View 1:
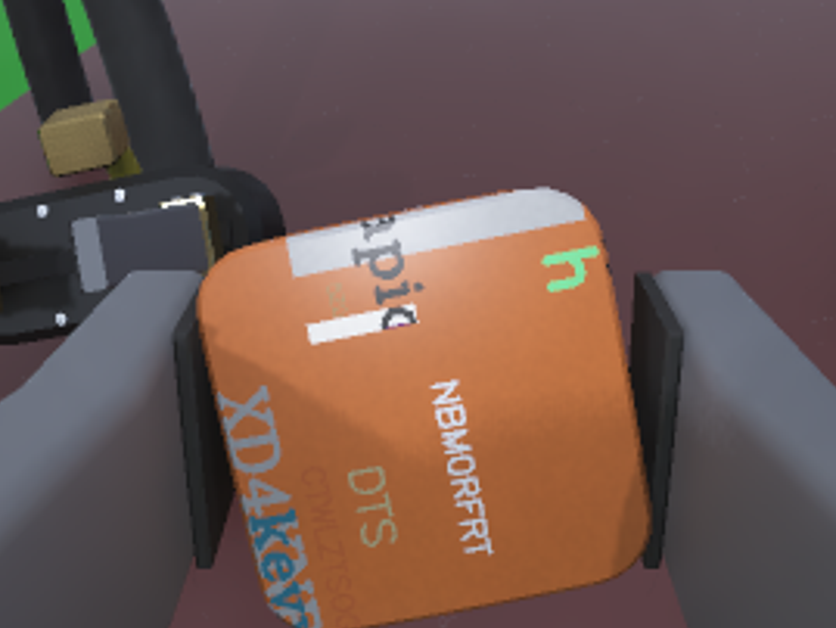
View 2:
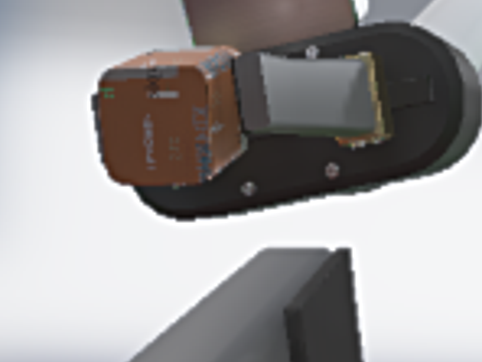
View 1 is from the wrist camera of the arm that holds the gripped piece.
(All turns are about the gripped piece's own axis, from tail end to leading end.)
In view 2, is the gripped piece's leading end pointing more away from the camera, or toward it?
Toward
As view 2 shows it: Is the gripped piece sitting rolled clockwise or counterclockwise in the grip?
Clockwise
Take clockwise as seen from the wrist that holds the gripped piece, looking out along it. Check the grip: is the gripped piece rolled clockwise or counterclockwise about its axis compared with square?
Counterclockwise
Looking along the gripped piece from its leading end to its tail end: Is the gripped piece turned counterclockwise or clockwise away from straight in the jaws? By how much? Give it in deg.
Clockwise, 11 degrees
